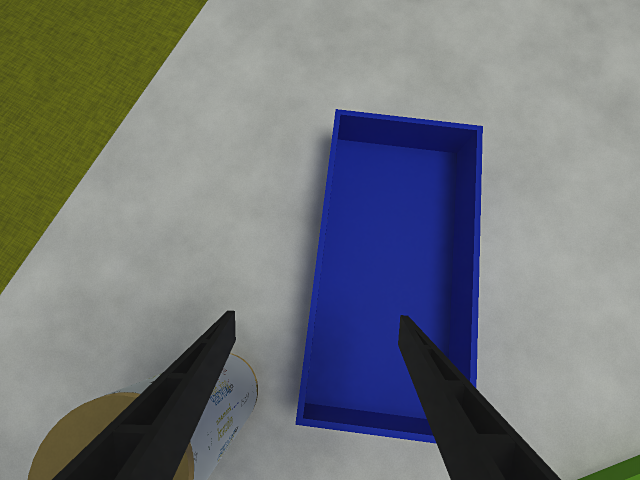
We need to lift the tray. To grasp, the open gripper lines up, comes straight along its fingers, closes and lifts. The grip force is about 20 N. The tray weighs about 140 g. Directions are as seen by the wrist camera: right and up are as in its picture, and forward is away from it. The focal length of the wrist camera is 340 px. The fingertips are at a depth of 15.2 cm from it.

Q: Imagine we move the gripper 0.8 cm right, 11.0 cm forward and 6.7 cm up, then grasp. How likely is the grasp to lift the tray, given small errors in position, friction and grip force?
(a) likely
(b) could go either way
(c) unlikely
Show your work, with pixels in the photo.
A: Open fingertips: (281, 202) and (376, 205)
Their height above the table: 1.1 cm
Way in: clear.
The fingers overlap it by 3.3 cm from their tips.
Width at the pads: 0.6 cm
Once gripped, the pads press on it head-on.
Weight: about 140 g
Center of mass: (389, 266)
The pads can hold that.
Answer: a

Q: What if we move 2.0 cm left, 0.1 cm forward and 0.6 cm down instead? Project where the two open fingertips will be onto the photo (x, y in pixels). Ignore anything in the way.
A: (192, 339) and (354, 343)

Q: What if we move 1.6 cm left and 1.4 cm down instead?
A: (199, 356) and (363, 361)
